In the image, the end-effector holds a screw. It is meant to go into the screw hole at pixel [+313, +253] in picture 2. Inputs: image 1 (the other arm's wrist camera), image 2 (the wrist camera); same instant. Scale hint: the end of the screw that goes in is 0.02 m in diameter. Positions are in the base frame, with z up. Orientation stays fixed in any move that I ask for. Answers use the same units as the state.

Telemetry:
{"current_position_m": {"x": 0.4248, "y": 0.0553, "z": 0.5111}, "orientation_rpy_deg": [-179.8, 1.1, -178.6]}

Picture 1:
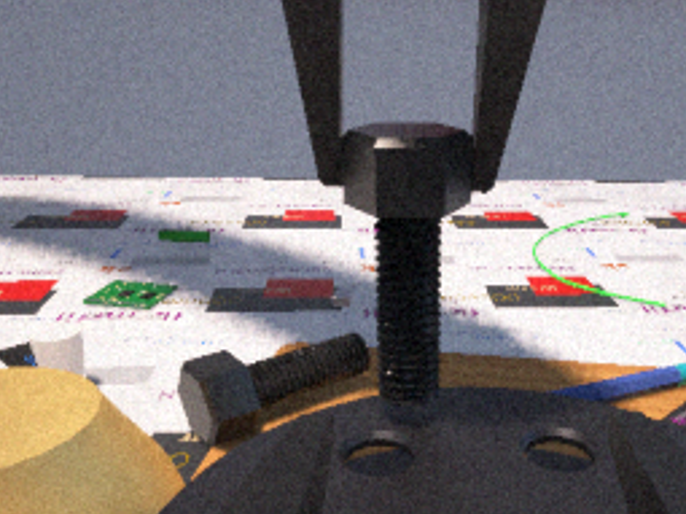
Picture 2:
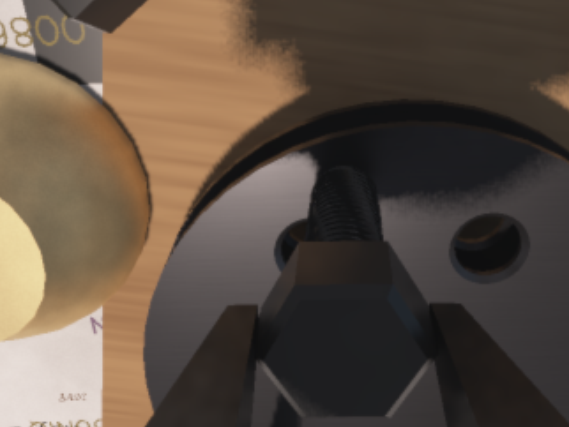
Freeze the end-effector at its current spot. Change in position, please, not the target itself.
{"x": 0.0000, "y": 0.0000, "z": 0.0000}
